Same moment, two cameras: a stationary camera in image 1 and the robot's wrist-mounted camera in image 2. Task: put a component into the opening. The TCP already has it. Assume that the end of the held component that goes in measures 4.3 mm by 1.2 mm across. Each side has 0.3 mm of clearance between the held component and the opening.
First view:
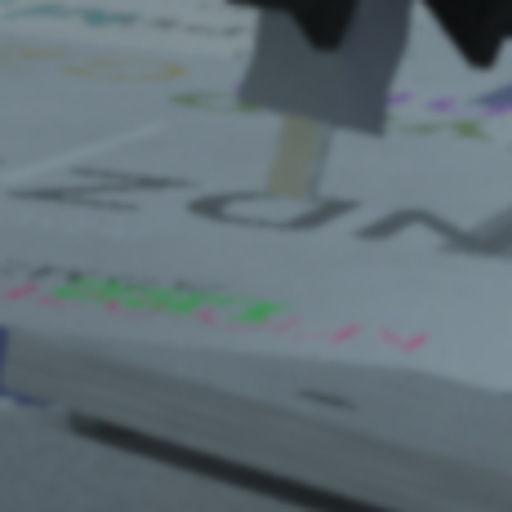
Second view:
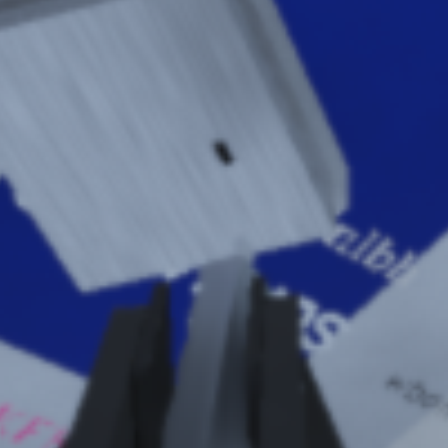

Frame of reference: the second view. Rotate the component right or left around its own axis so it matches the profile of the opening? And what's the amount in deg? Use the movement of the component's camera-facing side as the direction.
Unclear from this view: probably between 21° left and 24° right. A closer look or another angle would help.

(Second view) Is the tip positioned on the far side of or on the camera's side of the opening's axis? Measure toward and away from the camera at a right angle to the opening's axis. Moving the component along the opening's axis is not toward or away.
far side

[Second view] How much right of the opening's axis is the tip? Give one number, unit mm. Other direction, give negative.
4

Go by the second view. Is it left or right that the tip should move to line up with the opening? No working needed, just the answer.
left

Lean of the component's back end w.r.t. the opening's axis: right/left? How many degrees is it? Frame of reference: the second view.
left, 5°

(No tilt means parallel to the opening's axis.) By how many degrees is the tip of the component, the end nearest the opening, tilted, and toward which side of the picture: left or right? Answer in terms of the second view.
5° to the right

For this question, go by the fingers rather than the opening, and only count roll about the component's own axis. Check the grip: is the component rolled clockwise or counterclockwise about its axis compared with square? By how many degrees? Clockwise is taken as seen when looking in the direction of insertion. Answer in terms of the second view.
Unclear from this view: somewhere between 5° clockwise and 40° counterclockwise. I'd look again from closer, or from another side.
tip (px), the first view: (288, 198)
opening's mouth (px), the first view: (325, 399)
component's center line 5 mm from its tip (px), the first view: (306, 127)
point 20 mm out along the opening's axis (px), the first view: (381, 110)
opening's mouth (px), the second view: (223, 152)
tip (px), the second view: (244, 243)
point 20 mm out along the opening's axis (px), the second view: (207, 272)
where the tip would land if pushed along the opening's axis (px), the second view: (251, 168)
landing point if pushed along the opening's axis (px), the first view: (253, 383)

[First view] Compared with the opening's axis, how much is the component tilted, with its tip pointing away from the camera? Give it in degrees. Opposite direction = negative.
-4
